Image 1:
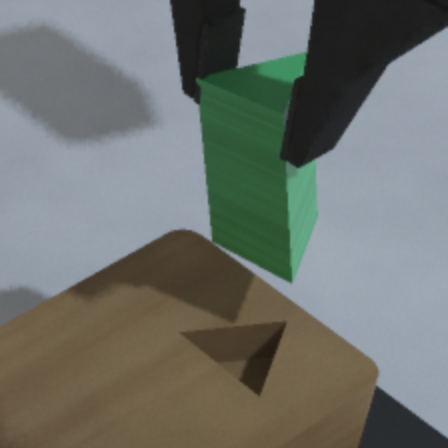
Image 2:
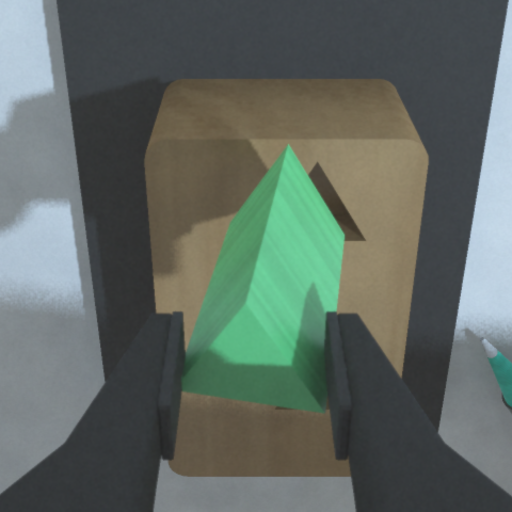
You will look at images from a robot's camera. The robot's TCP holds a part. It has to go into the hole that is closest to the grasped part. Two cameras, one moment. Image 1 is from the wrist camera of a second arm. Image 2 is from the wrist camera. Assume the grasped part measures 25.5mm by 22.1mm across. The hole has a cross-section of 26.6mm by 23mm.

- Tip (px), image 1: (273, 247)
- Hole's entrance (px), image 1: (241, 349)
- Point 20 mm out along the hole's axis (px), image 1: (253, 287)
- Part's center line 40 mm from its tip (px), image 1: (264, 100)
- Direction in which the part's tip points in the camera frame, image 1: [0.21, 0.74, 0.64]
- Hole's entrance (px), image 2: (315, 215)
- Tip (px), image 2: (287, 201)
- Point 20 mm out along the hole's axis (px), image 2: (322, 265)
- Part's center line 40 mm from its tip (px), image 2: (252, 346)
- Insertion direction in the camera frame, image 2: [0.00, -0.43, 0.90]
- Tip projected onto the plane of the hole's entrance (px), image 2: (283, 161)
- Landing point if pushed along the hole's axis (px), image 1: (262, 302)
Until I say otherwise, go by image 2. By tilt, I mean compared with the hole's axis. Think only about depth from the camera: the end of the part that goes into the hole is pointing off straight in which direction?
Toward the camera
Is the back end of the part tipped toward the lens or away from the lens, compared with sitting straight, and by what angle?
Away from the lens, 3.5°
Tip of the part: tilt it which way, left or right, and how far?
11.0° to the left
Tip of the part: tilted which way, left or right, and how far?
11.0° to the right
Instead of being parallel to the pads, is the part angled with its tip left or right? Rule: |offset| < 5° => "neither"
Right
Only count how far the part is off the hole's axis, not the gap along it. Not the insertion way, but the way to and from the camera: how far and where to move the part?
16.2 mm farther from the camera
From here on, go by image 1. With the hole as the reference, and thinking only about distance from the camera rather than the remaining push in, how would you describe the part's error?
Further from the camera than the target
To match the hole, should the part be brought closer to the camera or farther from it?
Closer
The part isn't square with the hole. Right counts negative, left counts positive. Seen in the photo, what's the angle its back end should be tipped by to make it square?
-11.3°
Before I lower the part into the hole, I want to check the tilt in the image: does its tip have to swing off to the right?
No
